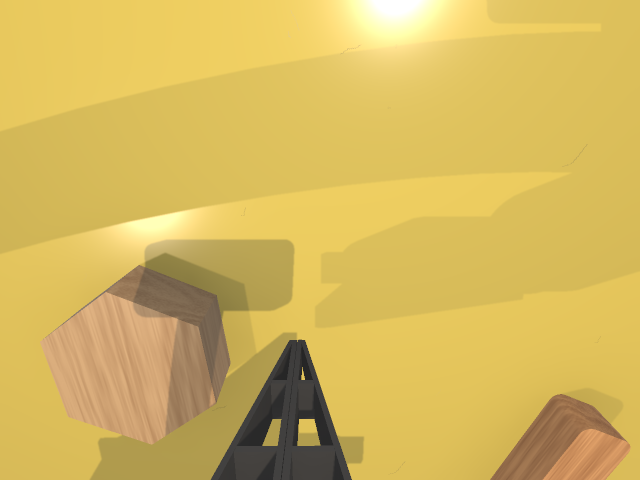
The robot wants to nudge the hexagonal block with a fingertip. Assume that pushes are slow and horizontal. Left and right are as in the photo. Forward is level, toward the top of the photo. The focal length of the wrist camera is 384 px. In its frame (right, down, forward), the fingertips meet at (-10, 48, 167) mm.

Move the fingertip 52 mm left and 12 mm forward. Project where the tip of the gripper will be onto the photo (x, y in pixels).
(174, 325)

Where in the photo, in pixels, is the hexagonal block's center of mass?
(145, 353)

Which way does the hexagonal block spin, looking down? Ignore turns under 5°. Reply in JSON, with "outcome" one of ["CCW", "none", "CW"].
{"outcome": "CCW"}

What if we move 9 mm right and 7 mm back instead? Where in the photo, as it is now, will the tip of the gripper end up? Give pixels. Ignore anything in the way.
(319, 365)

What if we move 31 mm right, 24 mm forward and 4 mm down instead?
(369, 297)
